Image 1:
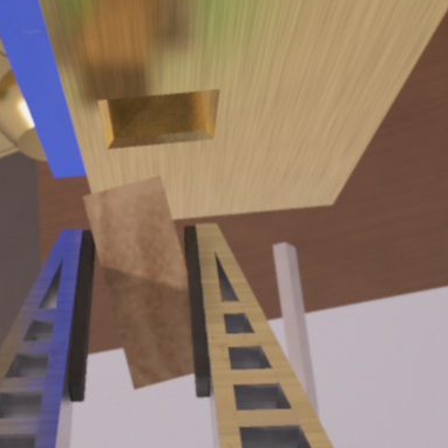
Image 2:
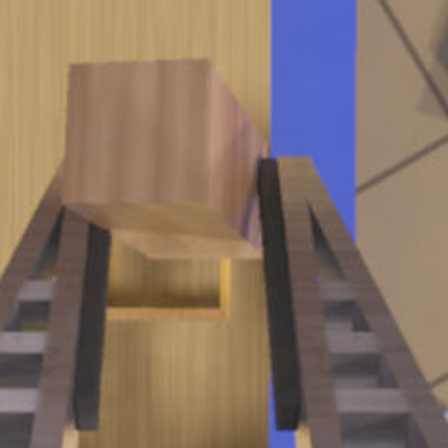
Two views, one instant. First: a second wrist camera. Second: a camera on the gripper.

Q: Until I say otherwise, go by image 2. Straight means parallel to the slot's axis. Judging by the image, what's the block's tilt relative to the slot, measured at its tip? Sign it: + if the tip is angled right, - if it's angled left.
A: 9.8°

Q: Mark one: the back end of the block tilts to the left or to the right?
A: left

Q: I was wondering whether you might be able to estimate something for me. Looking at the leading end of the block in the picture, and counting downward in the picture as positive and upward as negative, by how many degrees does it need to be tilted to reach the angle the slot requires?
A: -12.4°

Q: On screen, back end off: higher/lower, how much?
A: Higher, 12.4°

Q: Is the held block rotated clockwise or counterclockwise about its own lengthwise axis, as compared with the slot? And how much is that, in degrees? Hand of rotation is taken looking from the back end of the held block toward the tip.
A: 0.0°

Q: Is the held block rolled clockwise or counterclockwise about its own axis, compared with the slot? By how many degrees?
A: 0.0°

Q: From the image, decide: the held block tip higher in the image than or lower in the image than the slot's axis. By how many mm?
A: 6 mm higher

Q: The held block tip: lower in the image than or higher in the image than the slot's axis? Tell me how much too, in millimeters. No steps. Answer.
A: 6 mm higher
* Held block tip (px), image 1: [122, 191]
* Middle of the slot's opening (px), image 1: [159, 121]
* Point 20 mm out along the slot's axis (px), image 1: [170, 225]
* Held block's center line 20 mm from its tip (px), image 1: [150, 295]
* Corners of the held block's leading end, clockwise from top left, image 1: [82, 196], [160, 175], [158, 186], [87, 205]
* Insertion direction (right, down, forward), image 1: [-0.08, -0.96, 0.28]
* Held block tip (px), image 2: [209, 201]
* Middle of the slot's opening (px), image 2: [151, 241]
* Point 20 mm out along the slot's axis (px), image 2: [137, 250]
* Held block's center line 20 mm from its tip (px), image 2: [171, 165]
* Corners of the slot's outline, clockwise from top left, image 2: [84, 173], [220, 173], [219, 310], [84, 309]
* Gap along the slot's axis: 11 mm
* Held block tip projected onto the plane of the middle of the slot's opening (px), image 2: [212, 199]
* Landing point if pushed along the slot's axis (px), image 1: [118, 137]
